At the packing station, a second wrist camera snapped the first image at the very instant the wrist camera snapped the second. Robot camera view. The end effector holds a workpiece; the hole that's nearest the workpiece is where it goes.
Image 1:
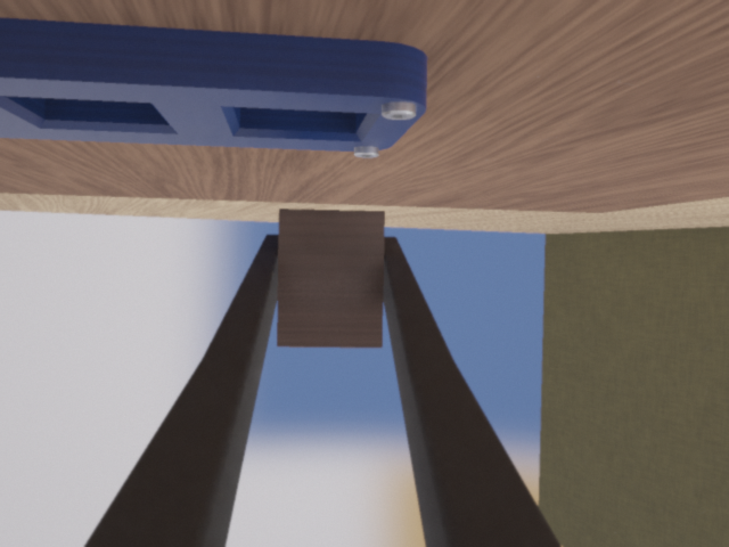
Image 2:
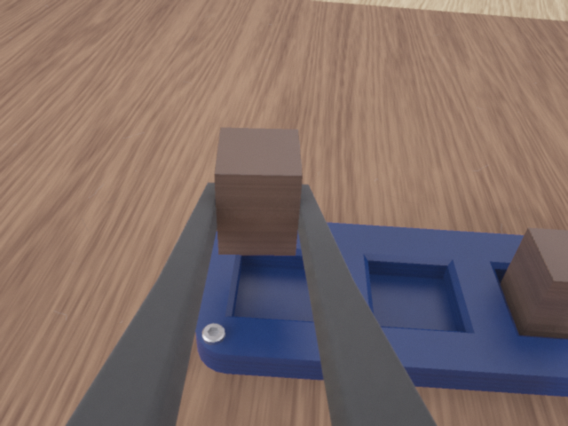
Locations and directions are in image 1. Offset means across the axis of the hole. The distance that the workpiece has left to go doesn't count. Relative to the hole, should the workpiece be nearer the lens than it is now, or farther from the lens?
Nearer

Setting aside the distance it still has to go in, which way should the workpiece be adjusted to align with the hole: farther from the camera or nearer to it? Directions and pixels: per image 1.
Nearer

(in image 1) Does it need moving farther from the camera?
No.

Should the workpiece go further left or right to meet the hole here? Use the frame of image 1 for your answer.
left

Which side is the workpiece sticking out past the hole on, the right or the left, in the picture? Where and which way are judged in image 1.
right

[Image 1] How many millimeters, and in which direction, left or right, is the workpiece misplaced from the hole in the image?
6.9 mm, right
